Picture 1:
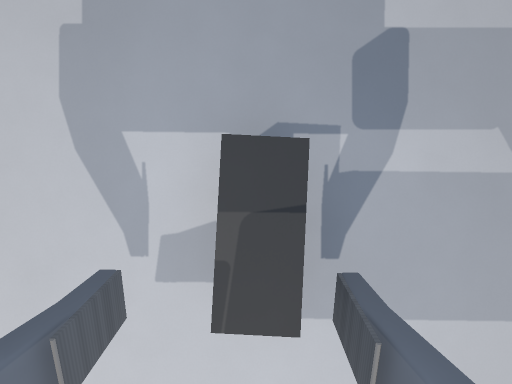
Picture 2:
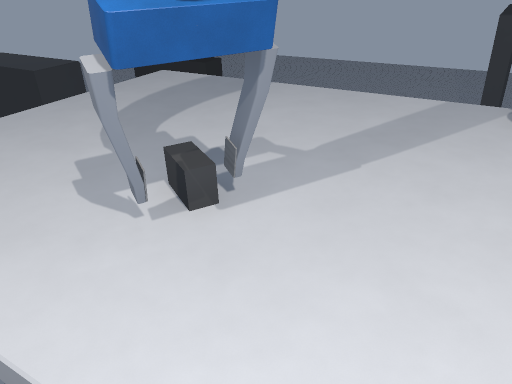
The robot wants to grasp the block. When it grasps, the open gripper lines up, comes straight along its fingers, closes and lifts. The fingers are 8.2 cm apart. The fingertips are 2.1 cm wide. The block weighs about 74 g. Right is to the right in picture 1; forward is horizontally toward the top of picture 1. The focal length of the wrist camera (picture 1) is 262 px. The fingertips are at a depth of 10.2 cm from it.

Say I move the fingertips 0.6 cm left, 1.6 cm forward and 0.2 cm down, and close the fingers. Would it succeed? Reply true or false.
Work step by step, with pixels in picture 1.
Open fingertips: [113, 252] and [318, 255]
Their height above the table: 2.4 cm
Way in: clear.
The fingers overlap it by 2.1 cm from their tips.
Width at the pads: 3.0 cm
Once gripped, the pads press on it head-on.
Weight: about 74 g
Center of mass: [259, 227]
The pads can hold that.
Answer: true
